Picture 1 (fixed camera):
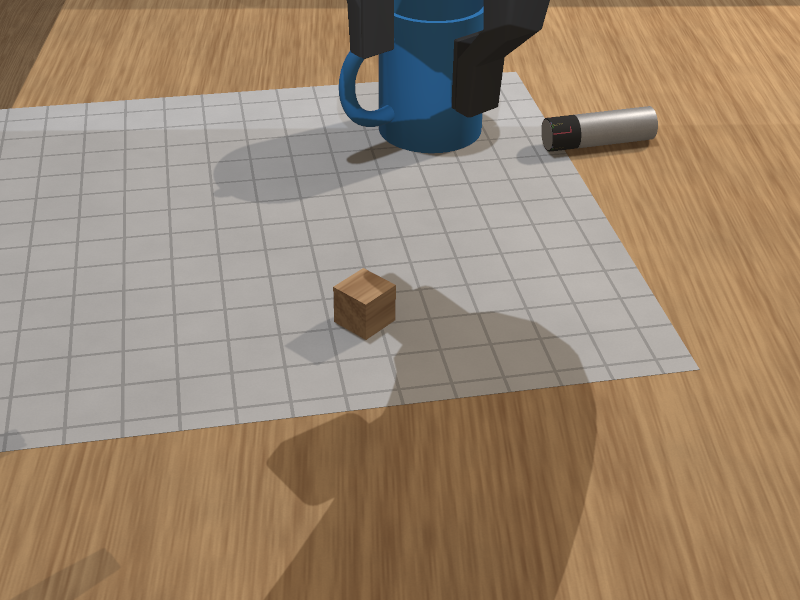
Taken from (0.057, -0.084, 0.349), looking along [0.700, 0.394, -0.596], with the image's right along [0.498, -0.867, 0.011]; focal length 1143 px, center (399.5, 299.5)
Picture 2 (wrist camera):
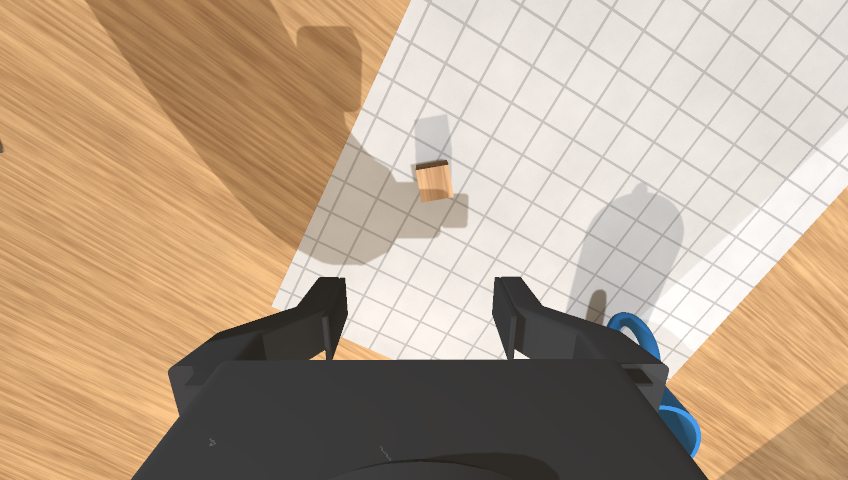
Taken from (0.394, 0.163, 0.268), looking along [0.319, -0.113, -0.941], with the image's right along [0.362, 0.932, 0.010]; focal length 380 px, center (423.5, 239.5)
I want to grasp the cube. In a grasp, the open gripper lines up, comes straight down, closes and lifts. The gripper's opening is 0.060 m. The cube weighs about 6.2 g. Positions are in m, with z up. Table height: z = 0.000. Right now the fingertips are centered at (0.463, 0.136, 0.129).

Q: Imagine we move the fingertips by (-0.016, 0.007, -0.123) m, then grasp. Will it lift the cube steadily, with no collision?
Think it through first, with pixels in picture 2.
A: Open fingertips: (378, 189) and (464, 189)
Their height above the table: 0.006 m
Way in: clear.
The fingers overlap it by 0.015 m from their tips.
Width at the pads: 0.022 m
Once gripped, the pads press on it head-on.
Weight: about 6.2 g
Center of mass: (434, 180), 0.007 m horizontally from the middle of where it's gripped
The pads can hold that.
Answer: Yes

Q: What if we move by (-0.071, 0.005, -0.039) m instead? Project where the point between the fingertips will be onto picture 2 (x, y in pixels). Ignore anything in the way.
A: (371, 117)

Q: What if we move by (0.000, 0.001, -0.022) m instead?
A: (421, 272)

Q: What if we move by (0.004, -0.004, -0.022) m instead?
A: (415, 284)

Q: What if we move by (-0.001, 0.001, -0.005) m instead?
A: (421, 287)

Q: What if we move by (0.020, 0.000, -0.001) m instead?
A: (437, 332)

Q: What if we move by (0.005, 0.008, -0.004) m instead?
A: (440, 294)

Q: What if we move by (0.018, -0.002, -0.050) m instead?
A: (428, 280)

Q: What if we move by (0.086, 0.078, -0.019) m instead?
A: (626, 369)
